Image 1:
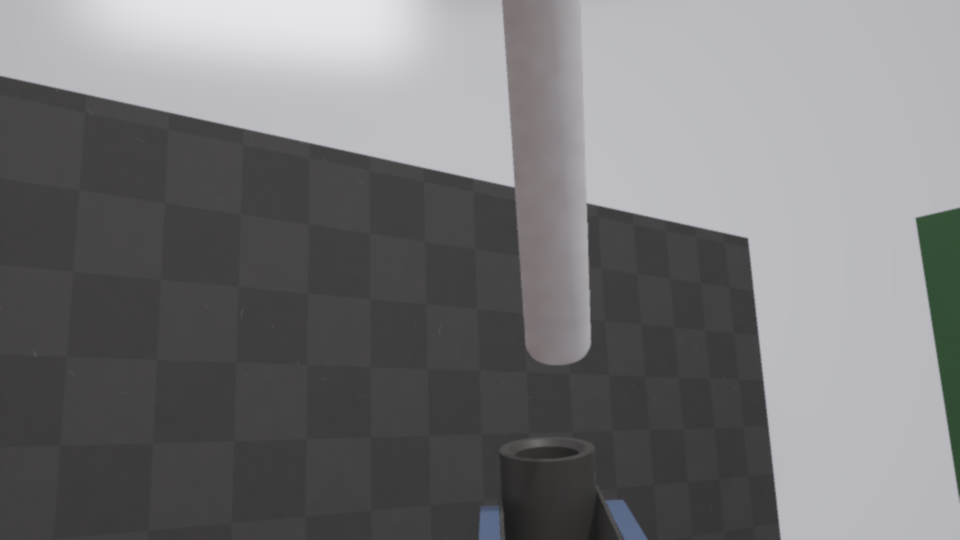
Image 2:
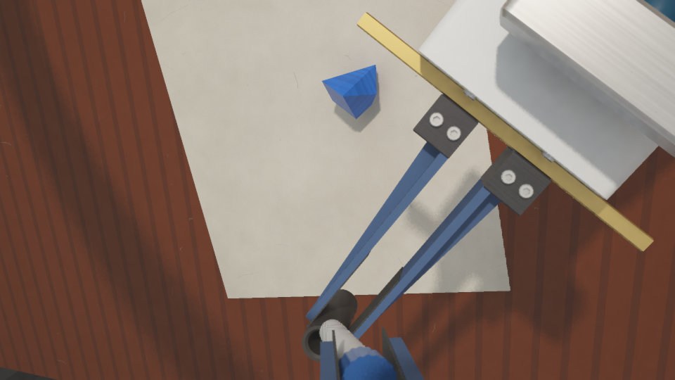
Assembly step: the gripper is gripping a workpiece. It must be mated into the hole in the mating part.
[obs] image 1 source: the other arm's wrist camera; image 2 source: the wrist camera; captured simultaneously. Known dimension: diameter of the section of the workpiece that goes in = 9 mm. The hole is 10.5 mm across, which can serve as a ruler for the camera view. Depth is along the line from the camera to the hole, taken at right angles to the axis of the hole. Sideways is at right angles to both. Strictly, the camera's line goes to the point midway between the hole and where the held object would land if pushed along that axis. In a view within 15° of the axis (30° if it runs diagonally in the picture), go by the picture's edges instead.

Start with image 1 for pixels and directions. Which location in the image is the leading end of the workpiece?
[558, 349]
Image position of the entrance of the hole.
[546, 448]
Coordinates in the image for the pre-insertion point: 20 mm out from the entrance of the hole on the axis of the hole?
[540, 323]
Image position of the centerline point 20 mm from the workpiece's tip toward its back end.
[551, 216]
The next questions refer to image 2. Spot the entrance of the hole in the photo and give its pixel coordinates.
[320, 344]
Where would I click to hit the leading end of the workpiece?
[332, 332]
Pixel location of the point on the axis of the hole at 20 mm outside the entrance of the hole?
[307, 366]
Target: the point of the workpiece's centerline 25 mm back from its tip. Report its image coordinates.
[338, 340]
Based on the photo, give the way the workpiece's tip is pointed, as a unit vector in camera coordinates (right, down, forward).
[-0.09, 0.14, 0.99]
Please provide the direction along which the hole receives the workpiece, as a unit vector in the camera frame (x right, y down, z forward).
[0.19, -0.14, 0.97]
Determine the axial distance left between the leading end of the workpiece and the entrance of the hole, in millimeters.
18
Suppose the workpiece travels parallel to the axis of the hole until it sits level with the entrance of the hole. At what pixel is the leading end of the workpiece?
[341, 314]
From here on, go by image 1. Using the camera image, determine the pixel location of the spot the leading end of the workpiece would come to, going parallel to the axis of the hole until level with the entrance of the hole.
[564, 476]
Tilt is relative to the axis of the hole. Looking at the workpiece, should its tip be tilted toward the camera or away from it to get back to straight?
toward
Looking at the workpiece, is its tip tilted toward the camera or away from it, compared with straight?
away
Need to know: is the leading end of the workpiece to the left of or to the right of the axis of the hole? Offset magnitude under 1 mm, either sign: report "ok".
right
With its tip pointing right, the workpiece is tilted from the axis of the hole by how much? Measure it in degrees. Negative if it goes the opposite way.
0
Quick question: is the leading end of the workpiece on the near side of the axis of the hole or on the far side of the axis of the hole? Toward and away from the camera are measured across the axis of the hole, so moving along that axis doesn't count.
near side
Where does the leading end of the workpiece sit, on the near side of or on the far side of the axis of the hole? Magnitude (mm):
15 mm to the near side
